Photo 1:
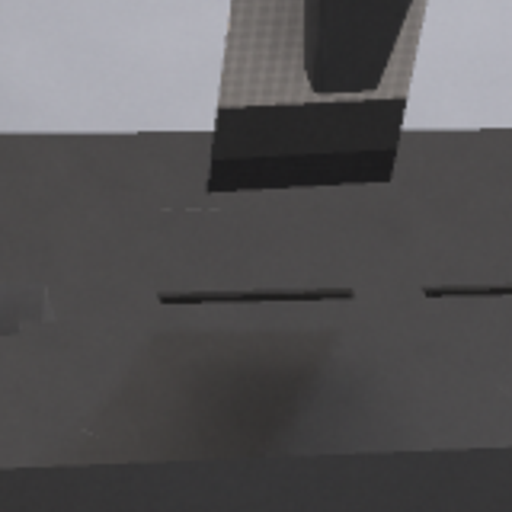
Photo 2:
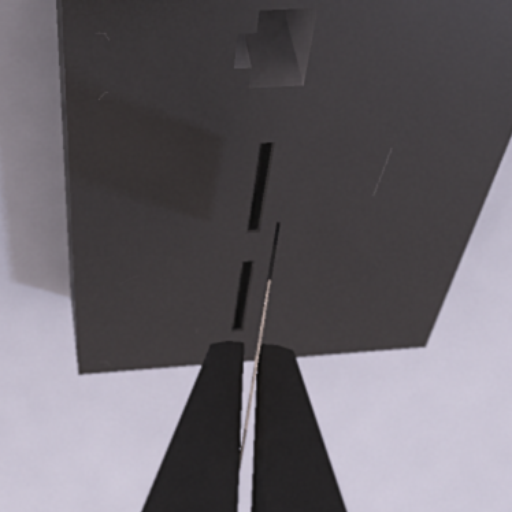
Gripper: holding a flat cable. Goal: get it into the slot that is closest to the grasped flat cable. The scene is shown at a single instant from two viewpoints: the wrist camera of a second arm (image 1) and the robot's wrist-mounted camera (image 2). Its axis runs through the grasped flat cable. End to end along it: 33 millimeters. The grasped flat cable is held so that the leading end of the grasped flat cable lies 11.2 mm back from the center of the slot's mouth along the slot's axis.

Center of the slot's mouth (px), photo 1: (257, 295)
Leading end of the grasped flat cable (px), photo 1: (299, 185)
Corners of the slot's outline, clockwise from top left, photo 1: (160, 294), (349, 289), (353, 297), (163, 302)
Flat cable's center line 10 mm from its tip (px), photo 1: (313, 101)
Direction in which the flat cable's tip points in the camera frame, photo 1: [-0.10, 0.69, 0.72]
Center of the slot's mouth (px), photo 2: (259, 189)
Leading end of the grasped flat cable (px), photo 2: (271, 265)
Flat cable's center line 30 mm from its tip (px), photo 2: (242, 448)
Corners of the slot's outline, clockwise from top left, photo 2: (261, 144), (272, 143), (258, 231), (248, 231)
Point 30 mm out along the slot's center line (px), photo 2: (298, 370)
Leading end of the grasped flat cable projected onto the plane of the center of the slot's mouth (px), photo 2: (257, 202)
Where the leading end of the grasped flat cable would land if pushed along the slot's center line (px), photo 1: (285, 295)

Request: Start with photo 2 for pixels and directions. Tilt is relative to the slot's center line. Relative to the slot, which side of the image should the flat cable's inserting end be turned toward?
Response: Left

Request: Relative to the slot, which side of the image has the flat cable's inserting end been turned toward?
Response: Right

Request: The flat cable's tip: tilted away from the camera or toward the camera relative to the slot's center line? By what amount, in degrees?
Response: Away, 7°

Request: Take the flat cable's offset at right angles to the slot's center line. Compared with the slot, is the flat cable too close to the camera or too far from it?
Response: Too far

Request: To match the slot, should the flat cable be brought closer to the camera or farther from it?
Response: Closer
